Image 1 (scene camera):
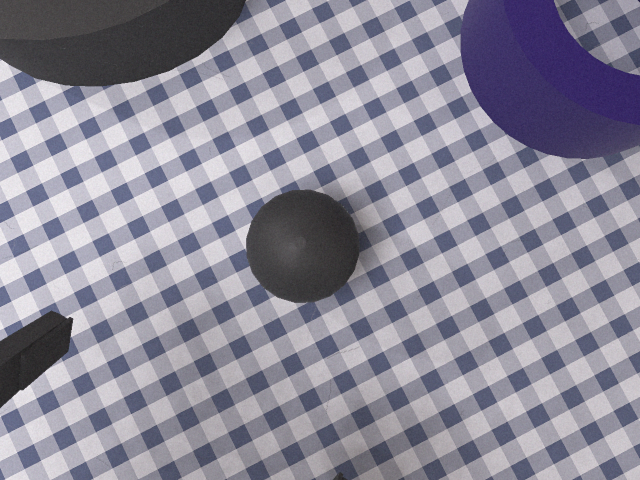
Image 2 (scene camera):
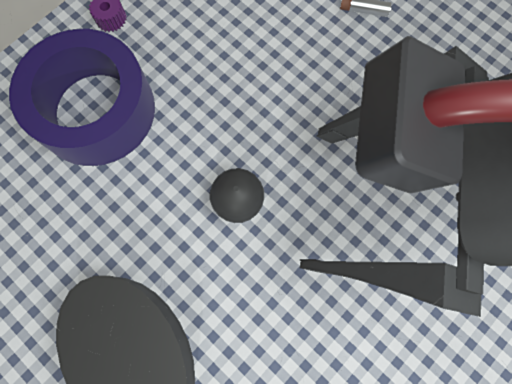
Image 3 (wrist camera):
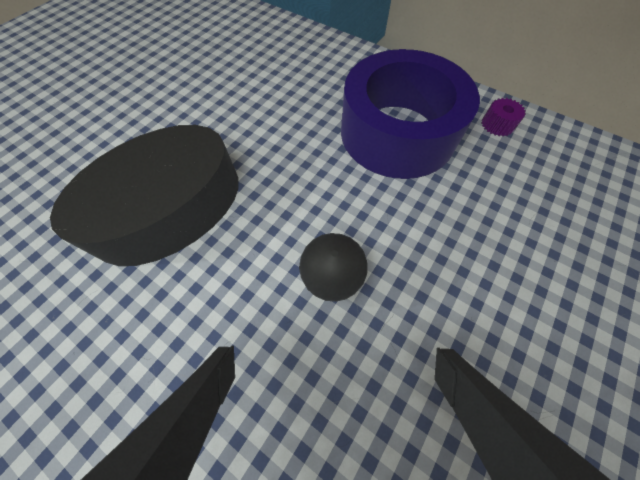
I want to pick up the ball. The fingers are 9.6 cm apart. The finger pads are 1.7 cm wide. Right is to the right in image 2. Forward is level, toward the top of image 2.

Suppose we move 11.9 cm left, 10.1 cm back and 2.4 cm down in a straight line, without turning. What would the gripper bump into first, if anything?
The oval plastic block
